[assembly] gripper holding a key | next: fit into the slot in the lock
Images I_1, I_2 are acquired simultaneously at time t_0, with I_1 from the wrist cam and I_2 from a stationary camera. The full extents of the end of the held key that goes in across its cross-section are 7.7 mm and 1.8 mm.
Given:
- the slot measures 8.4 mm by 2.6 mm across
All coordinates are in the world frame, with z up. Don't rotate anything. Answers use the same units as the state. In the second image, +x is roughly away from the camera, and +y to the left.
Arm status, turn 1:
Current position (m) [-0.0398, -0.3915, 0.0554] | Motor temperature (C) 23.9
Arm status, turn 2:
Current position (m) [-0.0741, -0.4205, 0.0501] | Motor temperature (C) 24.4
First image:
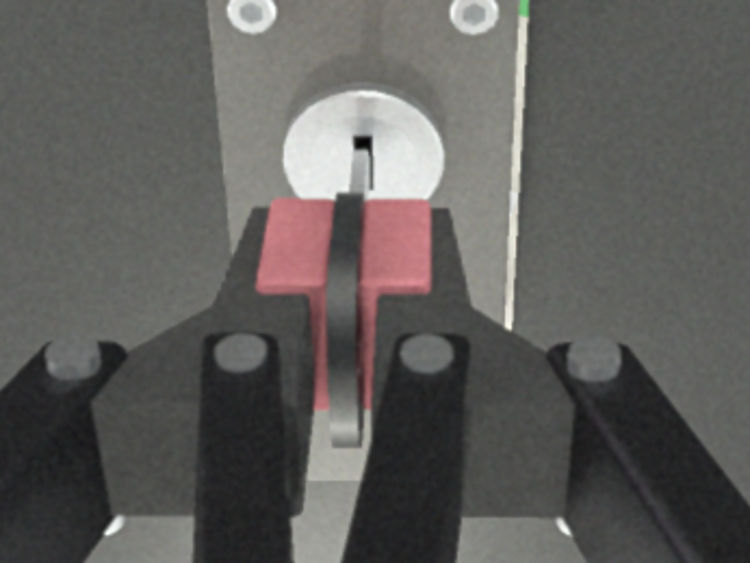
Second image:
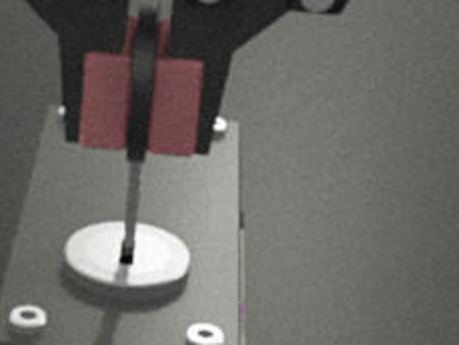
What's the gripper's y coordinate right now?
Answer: -0.4205 m
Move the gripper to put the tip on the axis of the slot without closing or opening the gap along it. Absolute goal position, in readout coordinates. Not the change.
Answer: [-0.0741, -0.4203, 0.0501]
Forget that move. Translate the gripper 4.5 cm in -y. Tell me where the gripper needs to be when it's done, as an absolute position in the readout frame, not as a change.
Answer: [-0.0741, -0.4655, 0.0501]
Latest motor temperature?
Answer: 24.4 C
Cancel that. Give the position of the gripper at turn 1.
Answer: [-0.0398, -0.3915, 0.0554]
